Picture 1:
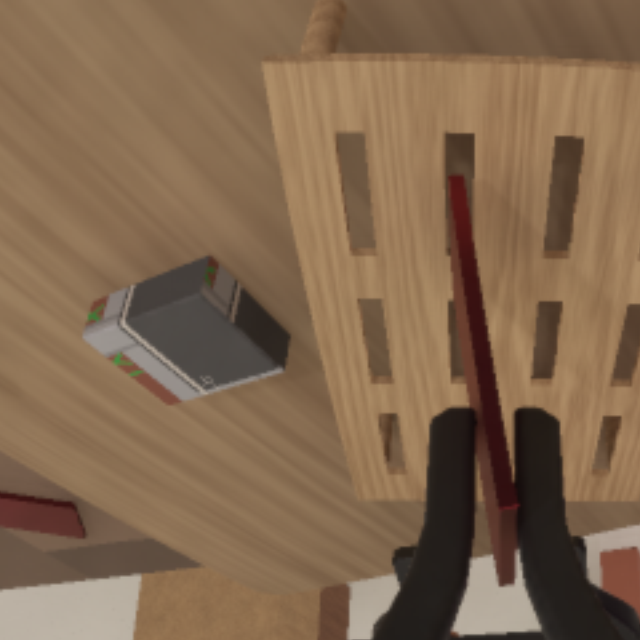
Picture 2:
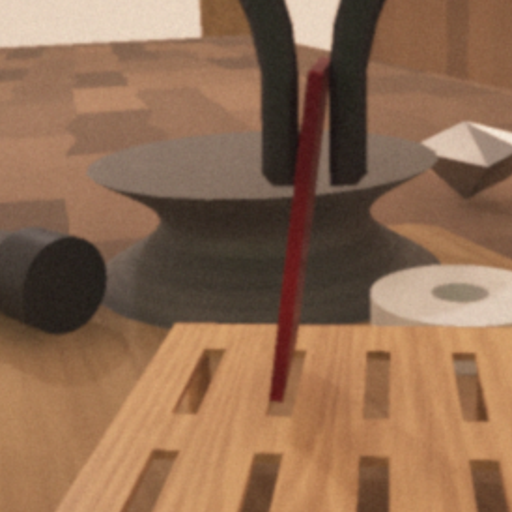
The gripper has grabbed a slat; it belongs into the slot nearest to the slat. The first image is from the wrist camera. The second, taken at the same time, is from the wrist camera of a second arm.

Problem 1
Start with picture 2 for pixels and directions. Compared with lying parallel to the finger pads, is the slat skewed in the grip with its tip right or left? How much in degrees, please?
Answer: 8° left

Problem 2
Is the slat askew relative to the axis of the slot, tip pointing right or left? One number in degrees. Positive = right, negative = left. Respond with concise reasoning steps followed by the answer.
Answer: Tip at [283, 369]
50 mm back along its center line: [319, 73]
If it were straight, that would be at [272, 71]
The difference has a component of 47.5 px right
At about 6.45 px/mm, that's 47.5 / 6.45 = 7.4 mm
Its back end leans asin(7.4 / 50) = 9° that way, so its tip points left
Answer: -9

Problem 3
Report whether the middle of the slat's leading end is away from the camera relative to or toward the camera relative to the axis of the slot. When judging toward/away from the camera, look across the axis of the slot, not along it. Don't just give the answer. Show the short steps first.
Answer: Picture 2: tip at [283, 369], slot at [287, 380]
Picture 1: tip at [457, 231], slot at [459, 198]
Let g be the gap along the axis, d the offset away from picture 2's camera, and s the offset to the right in picture 2
s ≈ -0.6 mm
In picture 2 it looks 1.9 mm out along the axis: 0.9 g + 0.43 d = 1.9
In picture 1 it looks 5.0 mm out along the axis: 0.71 g - 0.69 d - 0.13 s = 5.0
Solving: g = 3.7 mm, d = -3.3 mm
Answer: Toward
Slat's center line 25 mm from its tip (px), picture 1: [477, 369]
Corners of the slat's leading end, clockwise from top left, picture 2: [285, 339], [297, 341], [282, 403], [268, 401]
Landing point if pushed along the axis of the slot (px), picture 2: [284, 389]
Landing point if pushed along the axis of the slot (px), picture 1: [458, 214]

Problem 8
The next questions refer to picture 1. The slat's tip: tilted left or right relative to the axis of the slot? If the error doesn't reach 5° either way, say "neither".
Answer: Left
